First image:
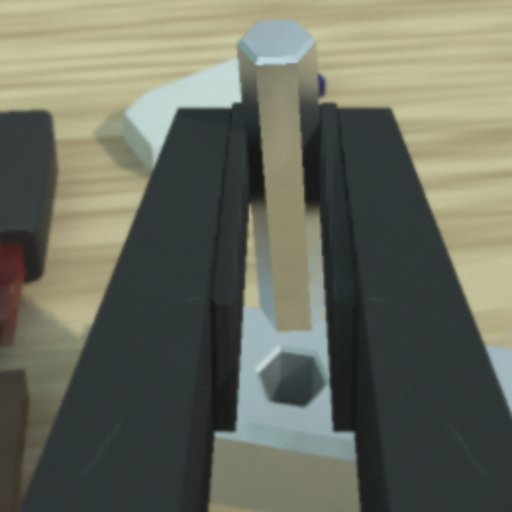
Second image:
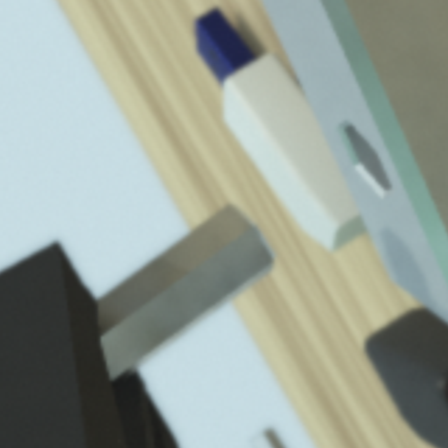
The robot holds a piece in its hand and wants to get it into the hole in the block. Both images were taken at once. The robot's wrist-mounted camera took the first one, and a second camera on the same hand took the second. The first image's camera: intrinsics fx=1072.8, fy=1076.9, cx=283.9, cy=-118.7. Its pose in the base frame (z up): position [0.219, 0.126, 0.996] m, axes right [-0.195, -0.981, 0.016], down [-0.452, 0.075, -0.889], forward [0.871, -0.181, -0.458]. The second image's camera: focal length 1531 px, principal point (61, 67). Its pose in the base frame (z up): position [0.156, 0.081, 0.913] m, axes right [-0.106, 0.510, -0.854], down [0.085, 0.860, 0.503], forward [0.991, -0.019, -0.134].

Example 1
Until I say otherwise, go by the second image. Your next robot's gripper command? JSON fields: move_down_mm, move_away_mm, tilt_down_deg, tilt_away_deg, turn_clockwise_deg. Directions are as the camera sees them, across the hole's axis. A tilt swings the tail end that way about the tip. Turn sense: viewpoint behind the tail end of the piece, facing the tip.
{"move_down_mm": -0.6, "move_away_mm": 1.6, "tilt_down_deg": -4, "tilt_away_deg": 1, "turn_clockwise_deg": 10}
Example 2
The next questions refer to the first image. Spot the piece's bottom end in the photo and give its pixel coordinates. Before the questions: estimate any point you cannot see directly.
(294, 308)
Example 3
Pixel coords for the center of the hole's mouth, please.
(292, 375)
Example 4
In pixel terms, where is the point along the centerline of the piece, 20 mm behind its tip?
(286, 196)
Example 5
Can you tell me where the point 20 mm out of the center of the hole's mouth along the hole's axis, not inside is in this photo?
(295, 270)
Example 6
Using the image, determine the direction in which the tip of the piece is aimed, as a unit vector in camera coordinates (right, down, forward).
[0.05, 0.87, 0.49]
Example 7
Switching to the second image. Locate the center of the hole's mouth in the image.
(364, 159)
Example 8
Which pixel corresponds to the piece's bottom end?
(254, 234)
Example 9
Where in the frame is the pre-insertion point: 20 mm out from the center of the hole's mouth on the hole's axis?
(209, 255)
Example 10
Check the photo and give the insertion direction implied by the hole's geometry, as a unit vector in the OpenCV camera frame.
[0.85, -0.50, 0.13]
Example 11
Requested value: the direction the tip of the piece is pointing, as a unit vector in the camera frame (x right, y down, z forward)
[0.81, -0.56, 0.15]
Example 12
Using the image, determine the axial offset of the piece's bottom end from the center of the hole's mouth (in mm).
14.9
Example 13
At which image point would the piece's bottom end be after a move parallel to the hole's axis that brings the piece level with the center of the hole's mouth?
(371, 162)
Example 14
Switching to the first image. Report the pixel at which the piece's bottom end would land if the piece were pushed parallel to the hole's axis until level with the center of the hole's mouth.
(291, 386)
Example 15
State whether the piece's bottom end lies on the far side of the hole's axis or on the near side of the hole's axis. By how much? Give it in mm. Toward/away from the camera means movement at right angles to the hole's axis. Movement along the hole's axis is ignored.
1.7 mm to the near side
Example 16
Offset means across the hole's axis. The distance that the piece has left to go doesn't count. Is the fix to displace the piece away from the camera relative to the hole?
Yes
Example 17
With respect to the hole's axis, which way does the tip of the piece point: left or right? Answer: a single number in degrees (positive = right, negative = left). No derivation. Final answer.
4
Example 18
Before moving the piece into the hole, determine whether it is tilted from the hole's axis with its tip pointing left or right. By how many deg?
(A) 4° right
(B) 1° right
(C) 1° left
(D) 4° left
A
